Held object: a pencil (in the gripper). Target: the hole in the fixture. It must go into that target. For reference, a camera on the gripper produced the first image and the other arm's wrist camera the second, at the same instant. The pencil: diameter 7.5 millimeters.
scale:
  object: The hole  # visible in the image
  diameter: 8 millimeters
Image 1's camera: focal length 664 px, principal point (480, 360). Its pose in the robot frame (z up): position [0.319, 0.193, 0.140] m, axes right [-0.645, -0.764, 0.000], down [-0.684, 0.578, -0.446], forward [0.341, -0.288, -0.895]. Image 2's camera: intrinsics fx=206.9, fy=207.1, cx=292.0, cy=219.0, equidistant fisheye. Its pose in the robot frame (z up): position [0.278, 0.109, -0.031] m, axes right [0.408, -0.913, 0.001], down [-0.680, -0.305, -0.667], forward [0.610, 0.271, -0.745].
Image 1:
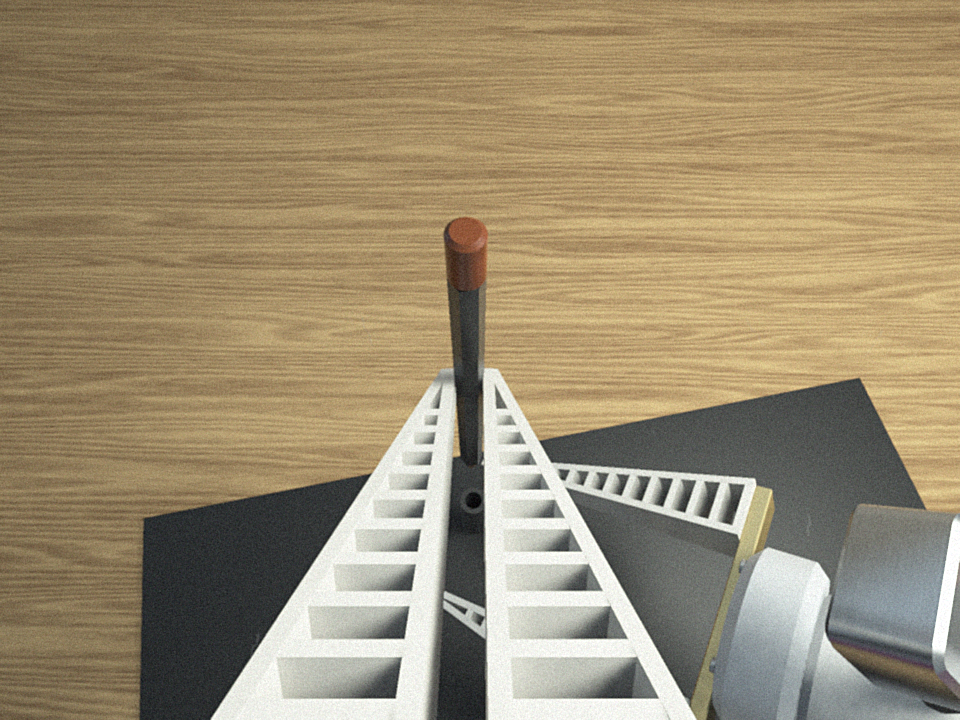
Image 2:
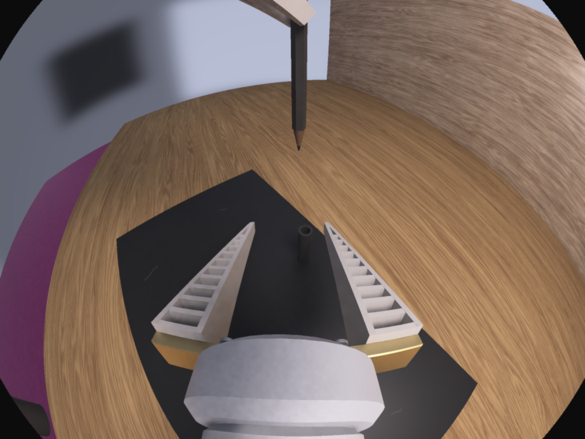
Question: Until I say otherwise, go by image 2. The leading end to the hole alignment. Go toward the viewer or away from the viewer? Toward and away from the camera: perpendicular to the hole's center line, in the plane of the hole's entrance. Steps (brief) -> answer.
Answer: Image 2: leading end at (298, 150), hole at (305, 230)
Image 1: leading end at (471, 468), hole at (473, 500)
Let g be the gap along the axis, d the offset away from image 2's camera, and s the offset to the right in image 2
s ≈ -7.3 mm
In image 2 it looks 45.1 mm out along the axis: 0.63 g + 0.78 d + 0.03 s = 45.1
In image 1 it looks -0.3 mm across the axis (right is positive): -0.85 d + 0.53 s = -0.3
Solving: g = 77.1 mm, d = -4.2 mm
So: away
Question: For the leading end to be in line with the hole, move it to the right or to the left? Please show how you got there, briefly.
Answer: Leading end at (298, 150), hole at (305, 230)
Gap along the axis ≈ 77.0 mm
Pushed straight in, it lands at (296, 233)
Its miss has a component of 8.7 px to the left
Scale that way ≈ 1.2 px/mm
Offset = 8.7 / 1.2 = 7.2 mm
So: right
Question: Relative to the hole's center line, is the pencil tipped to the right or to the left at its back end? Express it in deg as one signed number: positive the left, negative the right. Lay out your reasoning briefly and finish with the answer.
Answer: Leading end at (298, 150)
50 mm back along its center line: (299, 62)
If it were straight, that would be at (300, 62)
The difference has a component of 1.2 px to the left
At about 2.16 px/mm, that's 1.2 / 2.16 = 0.6 mm
Its back end leans asin(0.6 / 50) = 1° that way, so its leading end points to the right
So: 1
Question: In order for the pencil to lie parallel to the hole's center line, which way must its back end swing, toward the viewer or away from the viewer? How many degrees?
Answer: away, 1°
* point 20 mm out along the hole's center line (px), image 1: (473, 488)
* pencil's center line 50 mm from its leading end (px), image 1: (470, 418)
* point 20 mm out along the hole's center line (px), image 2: (306, 214)
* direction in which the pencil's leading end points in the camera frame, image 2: [0.01, 0.66, 0.75]
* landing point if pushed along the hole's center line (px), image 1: (473, 518)
